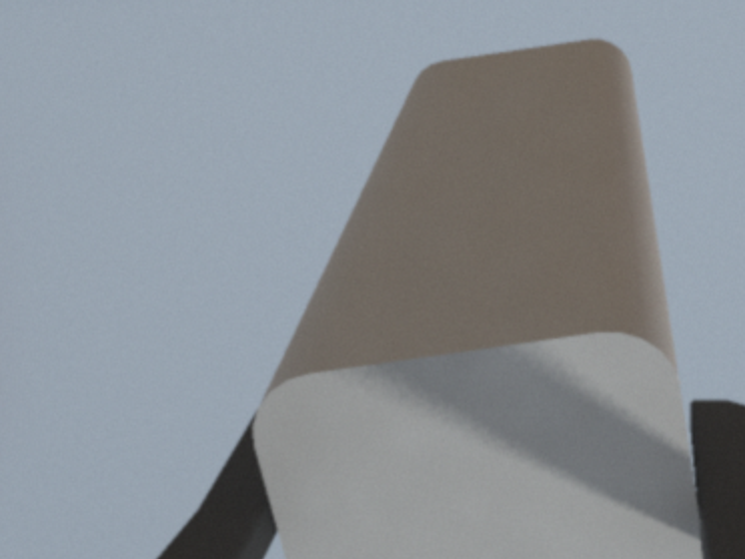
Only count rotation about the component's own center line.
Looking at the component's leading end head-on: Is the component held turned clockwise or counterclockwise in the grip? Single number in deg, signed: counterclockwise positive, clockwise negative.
-8

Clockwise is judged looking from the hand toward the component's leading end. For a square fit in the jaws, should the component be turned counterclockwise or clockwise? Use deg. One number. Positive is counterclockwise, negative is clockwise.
-8
